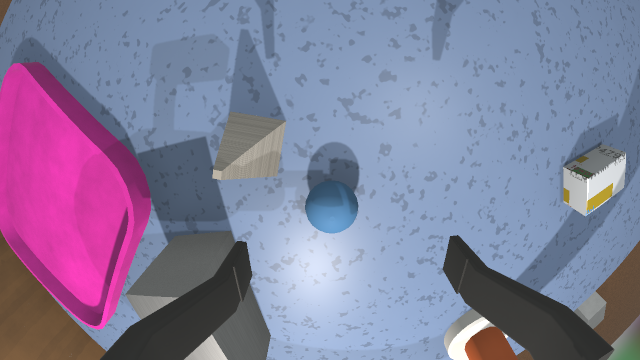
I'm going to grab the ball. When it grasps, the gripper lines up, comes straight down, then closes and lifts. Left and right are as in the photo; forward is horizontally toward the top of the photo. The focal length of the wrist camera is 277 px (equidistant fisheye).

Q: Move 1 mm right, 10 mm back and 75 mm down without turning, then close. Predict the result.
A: It's held firmly, and lifts cleanly.

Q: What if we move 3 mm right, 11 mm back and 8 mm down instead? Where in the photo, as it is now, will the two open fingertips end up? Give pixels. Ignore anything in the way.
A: (262, 268) and (442, 262)

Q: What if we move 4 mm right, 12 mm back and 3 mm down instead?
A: (262, 275) and (446, 269)
